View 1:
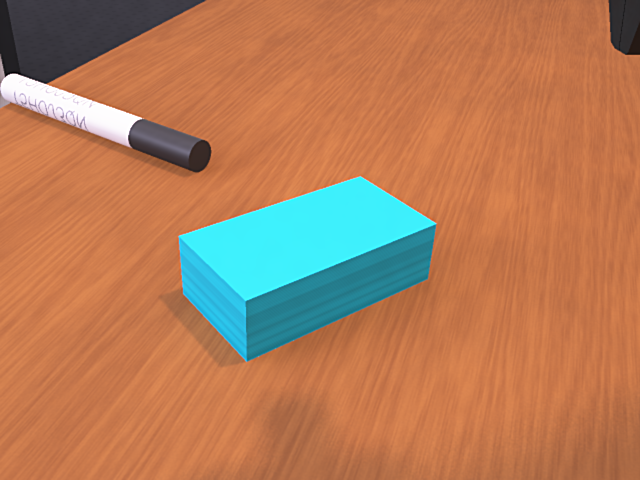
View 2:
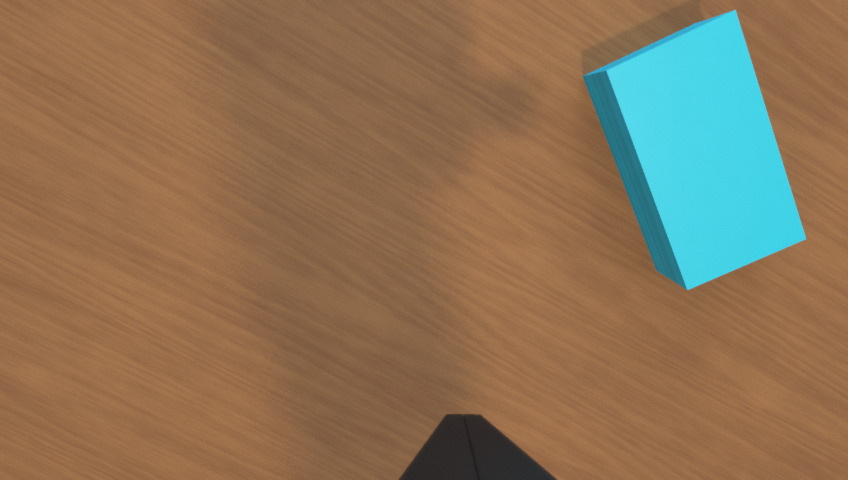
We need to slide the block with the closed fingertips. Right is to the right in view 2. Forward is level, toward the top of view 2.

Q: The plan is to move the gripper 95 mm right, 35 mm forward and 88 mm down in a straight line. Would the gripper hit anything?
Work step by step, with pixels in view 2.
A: Path of the gripper's tip: [462, 422] to [727, 176]
Height above the table: 120 mm to 31 mm
Nothing is in the way.
Answer: No
